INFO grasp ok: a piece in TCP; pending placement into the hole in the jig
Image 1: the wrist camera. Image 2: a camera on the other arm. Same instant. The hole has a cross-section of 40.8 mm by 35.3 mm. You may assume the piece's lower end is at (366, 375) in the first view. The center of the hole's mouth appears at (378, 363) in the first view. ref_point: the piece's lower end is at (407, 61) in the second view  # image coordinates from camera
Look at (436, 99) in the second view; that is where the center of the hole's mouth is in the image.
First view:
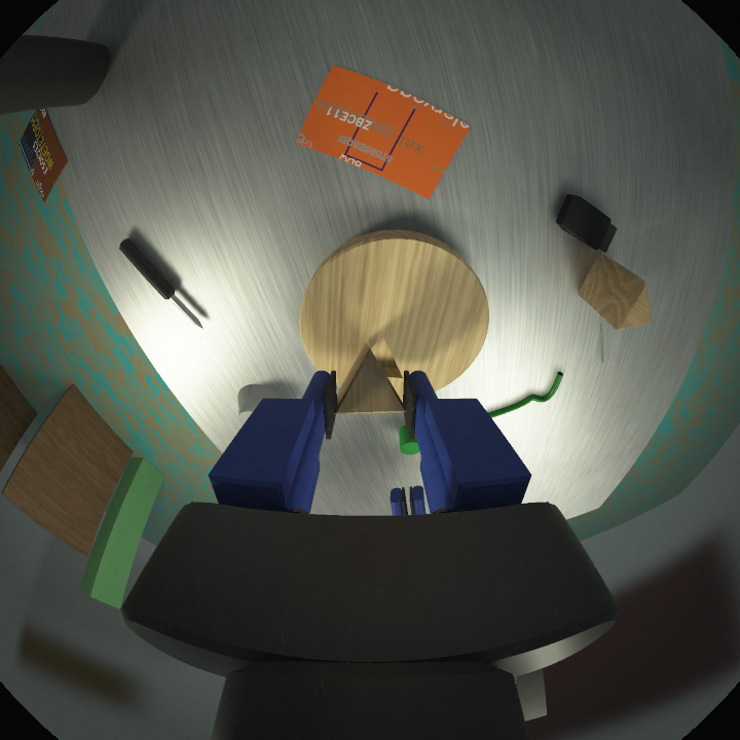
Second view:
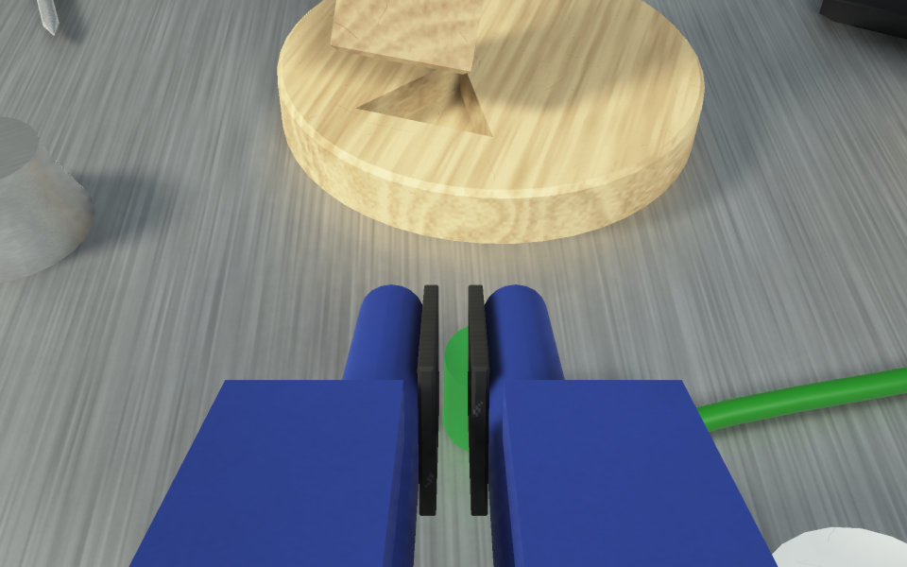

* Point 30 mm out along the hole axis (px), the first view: (379, 392)
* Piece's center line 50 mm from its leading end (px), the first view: (370, 390)
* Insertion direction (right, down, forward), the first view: [0.00, -0.63, 0.78]
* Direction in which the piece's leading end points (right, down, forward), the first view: [-0.05, -0.15, 0.99]
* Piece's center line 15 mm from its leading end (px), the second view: (415, 7)
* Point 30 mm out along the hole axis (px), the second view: (437, 5)
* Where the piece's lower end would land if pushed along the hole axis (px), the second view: (407, 97)
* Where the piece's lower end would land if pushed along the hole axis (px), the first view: (366, 364)

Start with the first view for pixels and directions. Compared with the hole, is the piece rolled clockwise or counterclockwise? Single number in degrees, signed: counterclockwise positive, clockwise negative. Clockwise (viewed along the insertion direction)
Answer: 7

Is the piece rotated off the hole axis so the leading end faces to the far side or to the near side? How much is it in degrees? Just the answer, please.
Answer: Far side, 31°

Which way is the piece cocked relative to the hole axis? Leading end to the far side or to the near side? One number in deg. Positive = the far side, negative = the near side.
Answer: 31

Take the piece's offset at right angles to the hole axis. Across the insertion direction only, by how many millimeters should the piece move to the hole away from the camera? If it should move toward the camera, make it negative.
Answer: -0.7 mm

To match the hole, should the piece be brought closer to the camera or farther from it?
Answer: Closer

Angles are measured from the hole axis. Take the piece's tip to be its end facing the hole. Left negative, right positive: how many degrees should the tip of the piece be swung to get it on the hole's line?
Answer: 3°

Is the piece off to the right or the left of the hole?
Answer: It's off to the left.
